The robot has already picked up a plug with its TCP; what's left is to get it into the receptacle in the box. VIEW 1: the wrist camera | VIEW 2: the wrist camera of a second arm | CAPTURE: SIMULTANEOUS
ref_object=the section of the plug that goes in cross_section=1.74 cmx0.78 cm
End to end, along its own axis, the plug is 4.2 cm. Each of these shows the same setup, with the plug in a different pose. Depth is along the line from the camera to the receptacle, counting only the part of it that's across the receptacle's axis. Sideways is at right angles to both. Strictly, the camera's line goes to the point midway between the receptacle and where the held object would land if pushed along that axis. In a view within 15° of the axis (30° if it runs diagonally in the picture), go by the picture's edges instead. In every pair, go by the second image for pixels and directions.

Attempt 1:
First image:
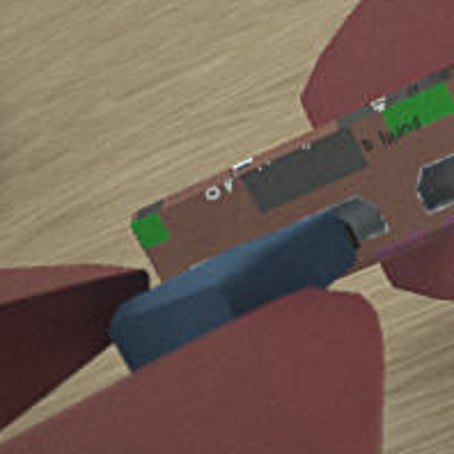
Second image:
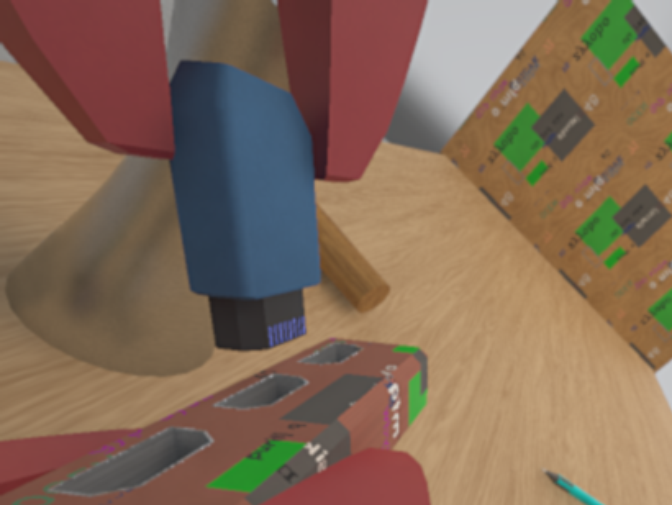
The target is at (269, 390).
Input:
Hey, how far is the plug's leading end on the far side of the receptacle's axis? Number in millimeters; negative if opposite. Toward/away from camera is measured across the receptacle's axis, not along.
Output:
1

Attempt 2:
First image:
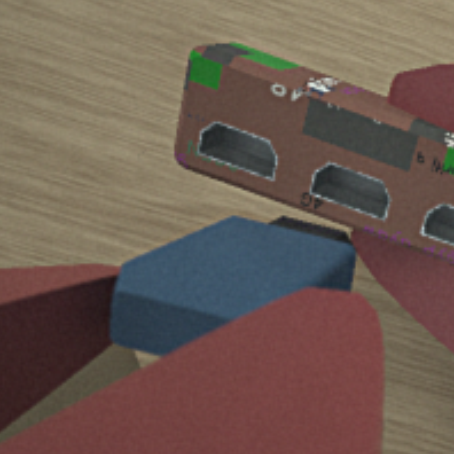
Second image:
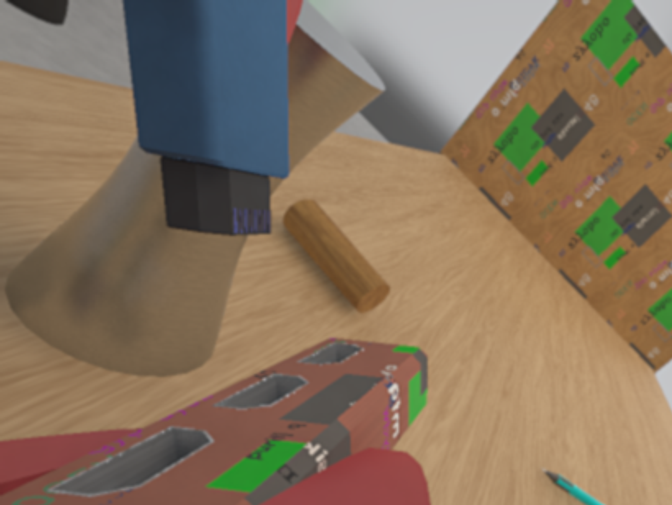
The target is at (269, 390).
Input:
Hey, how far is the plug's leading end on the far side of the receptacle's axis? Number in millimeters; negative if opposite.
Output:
-2

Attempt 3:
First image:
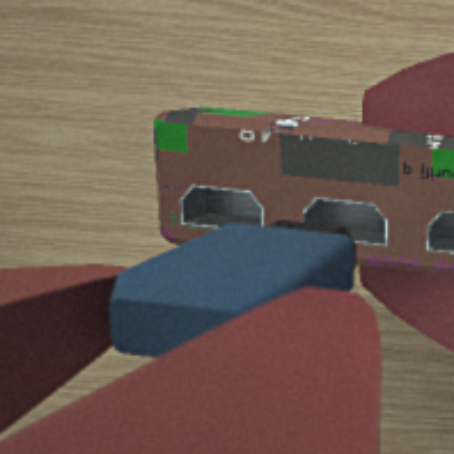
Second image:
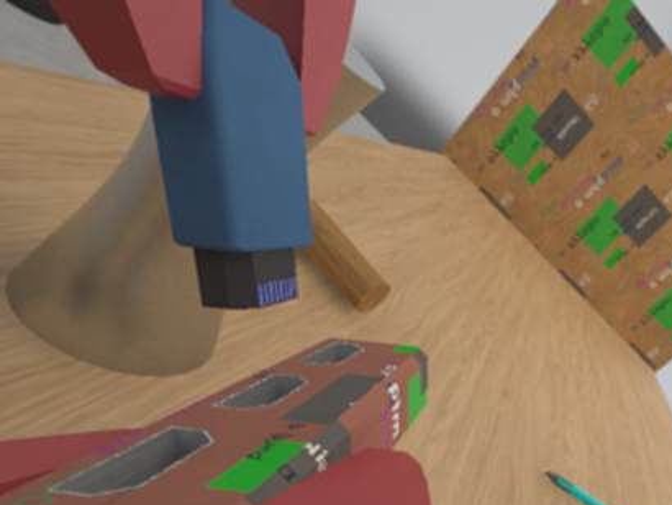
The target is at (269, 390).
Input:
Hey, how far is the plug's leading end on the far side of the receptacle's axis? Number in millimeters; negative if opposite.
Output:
0

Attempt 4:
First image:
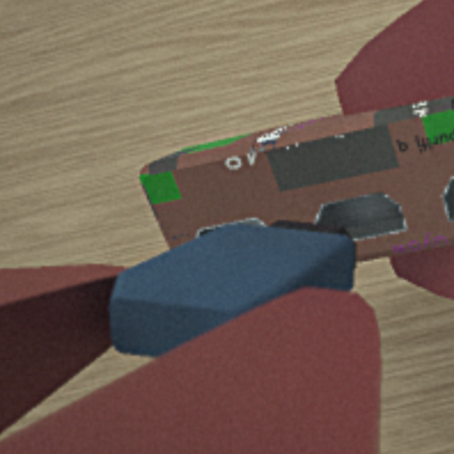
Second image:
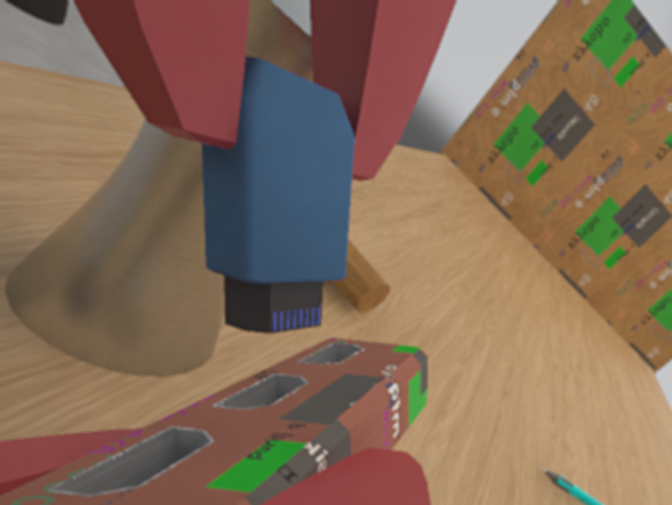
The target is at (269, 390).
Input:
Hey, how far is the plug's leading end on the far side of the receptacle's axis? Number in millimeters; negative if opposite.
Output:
4

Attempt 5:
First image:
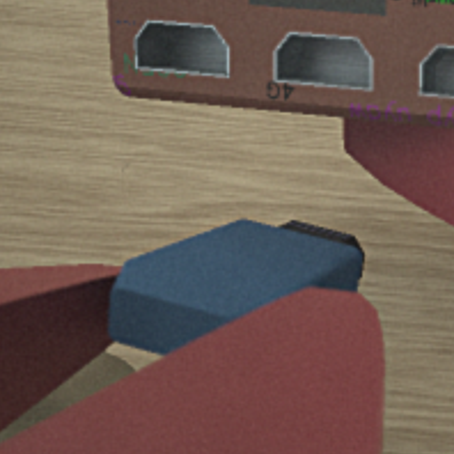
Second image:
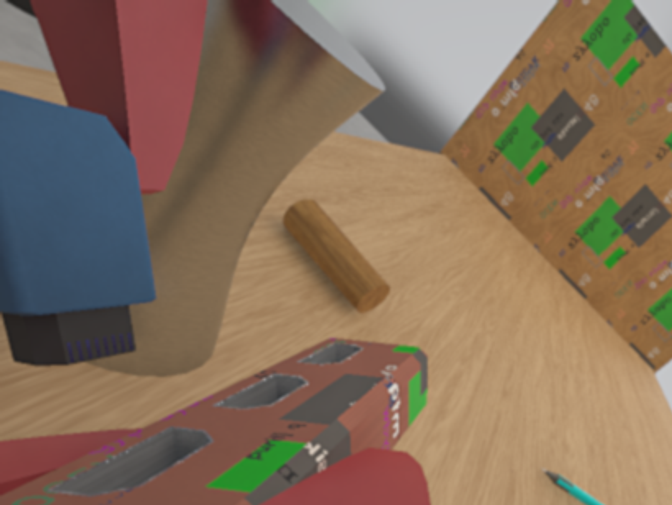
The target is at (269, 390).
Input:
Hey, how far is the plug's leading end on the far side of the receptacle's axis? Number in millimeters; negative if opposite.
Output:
21

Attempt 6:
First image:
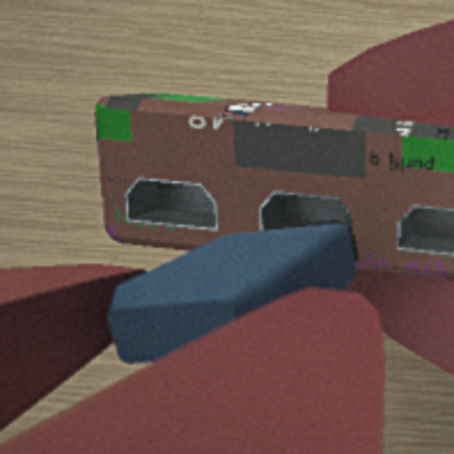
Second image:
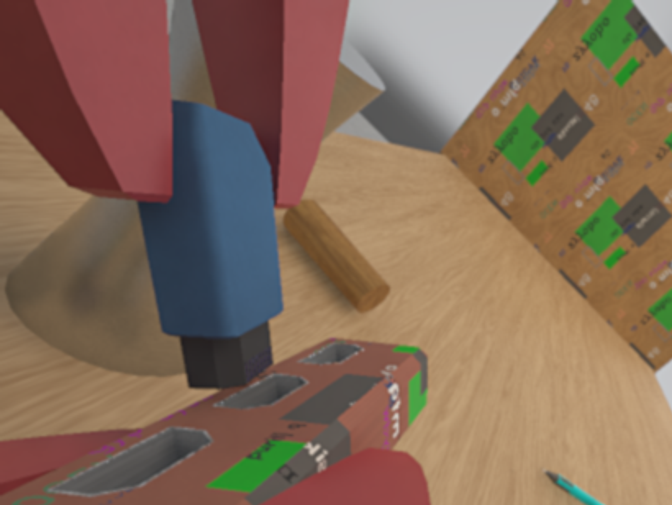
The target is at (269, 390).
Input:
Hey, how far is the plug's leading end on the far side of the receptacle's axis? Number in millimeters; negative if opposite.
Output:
0
